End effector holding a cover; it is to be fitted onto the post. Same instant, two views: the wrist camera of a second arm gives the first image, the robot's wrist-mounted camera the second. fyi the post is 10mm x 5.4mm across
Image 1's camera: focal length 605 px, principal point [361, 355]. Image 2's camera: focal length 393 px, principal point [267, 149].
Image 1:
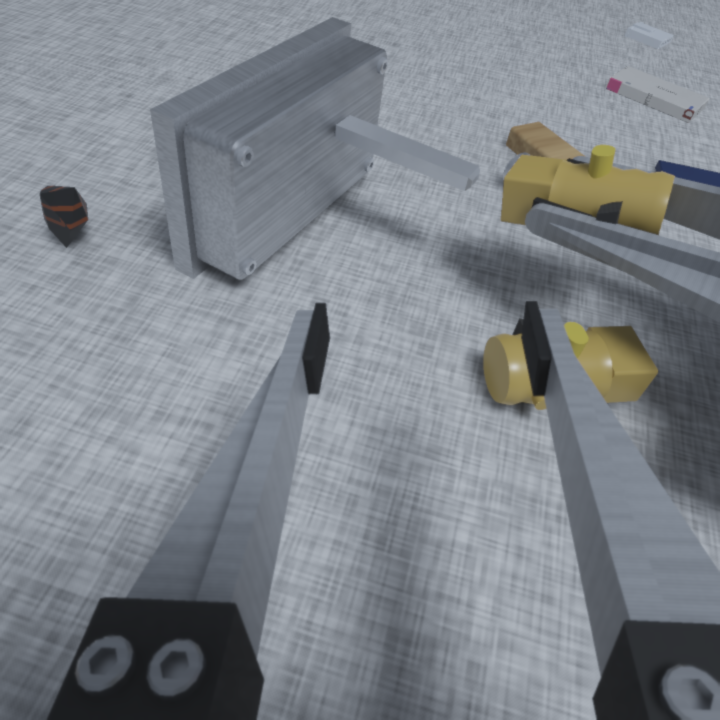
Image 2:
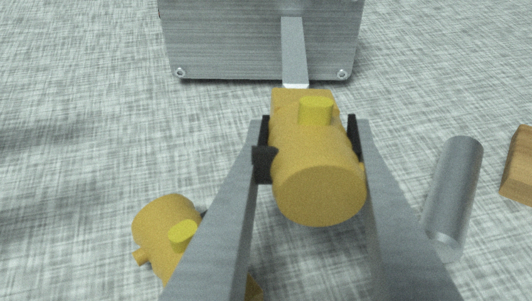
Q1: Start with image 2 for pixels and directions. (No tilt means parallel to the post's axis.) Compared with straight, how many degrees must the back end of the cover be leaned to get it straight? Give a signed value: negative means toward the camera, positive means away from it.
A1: +13°
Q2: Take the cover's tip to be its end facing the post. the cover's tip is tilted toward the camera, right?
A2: no
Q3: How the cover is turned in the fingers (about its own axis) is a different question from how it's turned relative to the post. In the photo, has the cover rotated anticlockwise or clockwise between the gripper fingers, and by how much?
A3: It has rotated 6° clockwise between the fingers.
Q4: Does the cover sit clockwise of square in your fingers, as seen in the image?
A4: Yes
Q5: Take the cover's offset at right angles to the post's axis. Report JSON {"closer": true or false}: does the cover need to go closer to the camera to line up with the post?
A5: {"closer": false}
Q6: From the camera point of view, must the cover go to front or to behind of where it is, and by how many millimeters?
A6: To behind, 1.8 mm
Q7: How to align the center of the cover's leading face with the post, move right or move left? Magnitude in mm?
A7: 0.8 mm left
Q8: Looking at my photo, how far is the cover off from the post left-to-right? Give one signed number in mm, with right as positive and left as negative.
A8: +0.8 mm
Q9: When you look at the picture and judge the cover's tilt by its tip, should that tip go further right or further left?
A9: The tip should go further right.
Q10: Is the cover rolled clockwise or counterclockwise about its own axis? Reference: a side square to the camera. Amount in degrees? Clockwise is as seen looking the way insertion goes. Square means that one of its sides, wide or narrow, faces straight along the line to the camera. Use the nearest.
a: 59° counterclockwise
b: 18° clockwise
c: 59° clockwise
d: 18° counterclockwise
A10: b
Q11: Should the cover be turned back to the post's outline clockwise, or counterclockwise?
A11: counterclockwise
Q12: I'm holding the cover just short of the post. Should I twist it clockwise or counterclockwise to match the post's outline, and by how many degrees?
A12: Counterclockwise, 3 degrees.
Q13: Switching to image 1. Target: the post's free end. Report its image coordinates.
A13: [475, 179]
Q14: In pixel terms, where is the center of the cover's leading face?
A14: [510, 187]
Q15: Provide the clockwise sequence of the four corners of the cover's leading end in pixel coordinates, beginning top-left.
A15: [521, 153], [517, 197], [499, 222], [503, 176]
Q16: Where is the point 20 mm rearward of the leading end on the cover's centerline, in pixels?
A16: [569, 195]
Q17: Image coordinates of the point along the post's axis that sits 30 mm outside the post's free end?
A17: [554, 211]
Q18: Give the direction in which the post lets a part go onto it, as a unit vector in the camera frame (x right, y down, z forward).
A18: [-0.86, -0.44, 0.26]
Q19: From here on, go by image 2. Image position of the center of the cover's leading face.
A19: [299, 109]
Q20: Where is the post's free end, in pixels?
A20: [295, 91]
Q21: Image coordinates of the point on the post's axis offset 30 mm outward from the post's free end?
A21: [299, 146]
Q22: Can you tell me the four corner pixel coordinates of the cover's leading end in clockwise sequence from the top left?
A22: [271, 87], [331, 89], [325, 130], [268, 128]
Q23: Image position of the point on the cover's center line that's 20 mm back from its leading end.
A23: [306, 137]
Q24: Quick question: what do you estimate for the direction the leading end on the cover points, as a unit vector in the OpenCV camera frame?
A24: [-0.04, -0.53, 0.85]
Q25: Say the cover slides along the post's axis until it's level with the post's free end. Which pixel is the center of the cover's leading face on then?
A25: [297, 87]
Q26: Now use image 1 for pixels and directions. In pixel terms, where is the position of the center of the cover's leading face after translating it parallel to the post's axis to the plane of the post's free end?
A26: [477, 174]
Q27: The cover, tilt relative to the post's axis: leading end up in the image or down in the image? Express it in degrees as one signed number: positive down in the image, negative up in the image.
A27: 13
